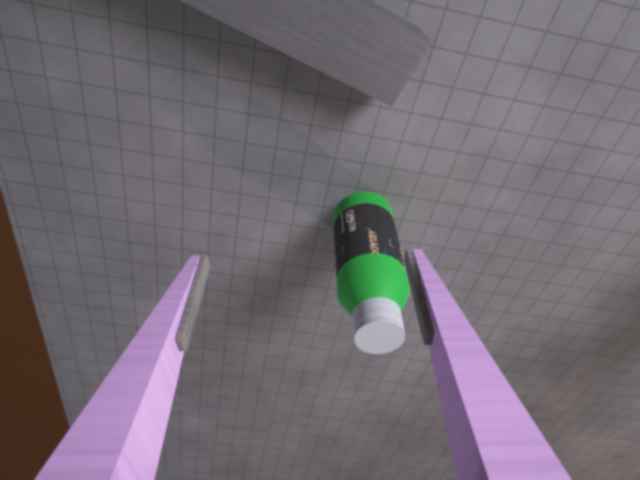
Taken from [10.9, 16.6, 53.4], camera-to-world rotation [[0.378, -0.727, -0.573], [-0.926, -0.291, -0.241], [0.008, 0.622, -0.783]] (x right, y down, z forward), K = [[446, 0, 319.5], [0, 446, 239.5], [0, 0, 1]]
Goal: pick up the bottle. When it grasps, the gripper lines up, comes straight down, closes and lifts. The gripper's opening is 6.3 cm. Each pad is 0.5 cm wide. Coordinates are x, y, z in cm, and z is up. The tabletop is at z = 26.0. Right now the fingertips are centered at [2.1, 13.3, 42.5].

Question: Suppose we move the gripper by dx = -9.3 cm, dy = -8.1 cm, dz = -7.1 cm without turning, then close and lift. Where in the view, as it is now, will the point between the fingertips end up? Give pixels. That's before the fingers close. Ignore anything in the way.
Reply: [377, 326]

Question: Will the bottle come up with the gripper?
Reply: No

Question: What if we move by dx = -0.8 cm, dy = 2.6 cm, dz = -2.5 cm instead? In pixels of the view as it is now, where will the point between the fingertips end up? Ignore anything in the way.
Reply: [232, 206]

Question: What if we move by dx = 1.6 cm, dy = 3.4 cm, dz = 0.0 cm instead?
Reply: [216, 182]

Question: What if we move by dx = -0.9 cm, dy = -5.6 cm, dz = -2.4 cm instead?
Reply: [427, 273]

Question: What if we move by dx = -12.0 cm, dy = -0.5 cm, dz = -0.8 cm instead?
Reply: [229, 421]

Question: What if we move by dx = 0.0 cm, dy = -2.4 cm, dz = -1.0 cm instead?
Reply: [369, 258]

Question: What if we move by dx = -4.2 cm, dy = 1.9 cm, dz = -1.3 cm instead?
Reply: [222, 298]

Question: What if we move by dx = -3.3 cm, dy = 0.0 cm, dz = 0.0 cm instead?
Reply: [274, 320]

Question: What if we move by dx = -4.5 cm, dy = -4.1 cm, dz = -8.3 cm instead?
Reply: [349, 237]
